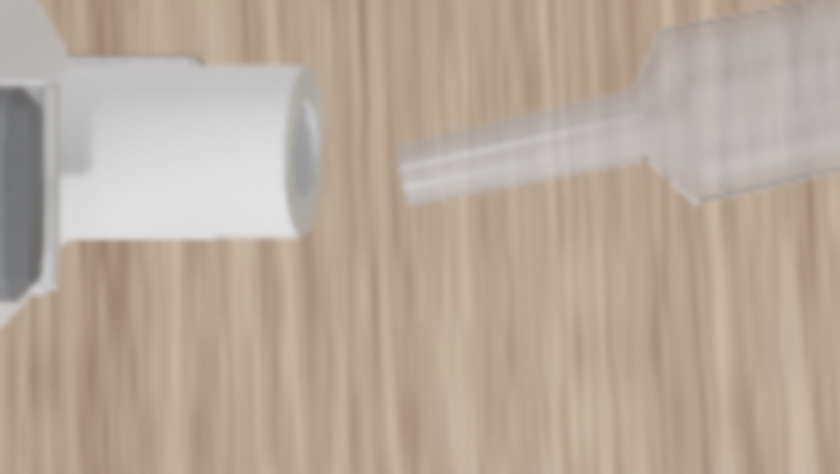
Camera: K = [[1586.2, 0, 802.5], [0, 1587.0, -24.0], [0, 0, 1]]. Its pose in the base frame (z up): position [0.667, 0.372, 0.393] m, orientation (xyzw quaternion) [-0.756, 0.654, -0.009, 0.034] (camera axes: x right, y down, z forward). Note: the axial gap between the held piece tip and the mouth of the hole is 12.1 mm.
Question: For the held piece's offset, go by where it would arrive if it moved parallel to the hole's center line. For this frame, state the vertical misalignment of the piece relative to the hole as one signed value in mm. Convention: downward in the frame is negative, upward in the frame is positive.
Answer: -2.0 mm
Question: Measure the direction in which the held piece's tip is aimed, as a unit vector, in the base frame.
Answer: [-0.34, 0.90, 0.27]
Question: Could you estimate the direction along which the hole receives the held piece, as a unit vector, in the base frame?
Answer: [-0.14, 0.98, 0.10]
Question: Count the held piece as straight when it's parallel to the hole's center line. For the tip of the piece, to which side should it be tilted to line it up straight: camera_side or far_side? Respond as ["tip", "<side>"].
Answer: ["tip", "far_side"]
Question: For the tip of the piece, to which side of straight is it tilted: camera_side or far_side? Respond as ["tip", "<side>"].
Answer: ["tip", "camera_side"]
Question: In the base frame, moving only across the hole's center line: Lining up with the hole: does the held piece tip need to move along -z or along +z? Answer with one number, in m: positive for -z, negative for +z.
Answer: 0.0204
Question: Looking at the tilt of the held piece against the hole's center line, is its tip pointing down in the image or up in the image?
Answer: down
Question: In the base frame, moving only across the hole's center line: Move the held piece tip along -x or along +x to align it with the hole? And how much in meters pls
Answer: 0.0006 m +x
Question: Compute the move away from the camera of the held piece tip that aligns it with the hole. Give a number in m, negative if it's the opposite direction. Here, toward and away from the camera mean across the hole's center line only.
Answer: 0.0204
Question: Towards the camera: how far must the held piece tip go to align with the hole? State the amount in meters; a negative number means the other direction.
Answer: -0.0204
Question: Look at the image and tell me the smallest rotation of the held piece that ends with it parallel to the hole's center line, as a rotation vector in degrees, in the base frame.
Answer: [-10, 0, -12]
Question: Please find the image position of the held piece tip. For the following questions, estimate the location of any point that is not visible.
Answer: [402, 175]
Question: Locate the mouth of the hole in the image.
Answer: [305, 151]
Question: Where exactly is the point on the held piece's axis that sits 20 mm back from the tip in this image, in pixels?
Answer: [659, 120]
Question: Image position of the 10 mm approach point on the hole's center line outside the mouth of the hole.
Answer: [420, 150]
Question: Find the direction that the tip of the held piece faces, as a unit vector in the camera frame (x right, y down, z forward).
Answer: [-0.95, 0.19, -0.26]
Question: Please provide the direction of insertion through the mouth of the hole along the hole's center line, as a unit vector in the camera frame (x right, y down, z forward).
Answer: [-1.00, 0.00, -0.07]
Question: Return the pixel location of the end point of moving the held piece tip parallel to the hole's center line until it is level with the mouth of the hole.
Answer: [238, 176]
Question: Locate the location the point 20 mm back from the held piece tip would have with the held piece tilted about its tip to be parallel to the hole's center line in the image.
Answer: [667, 174]
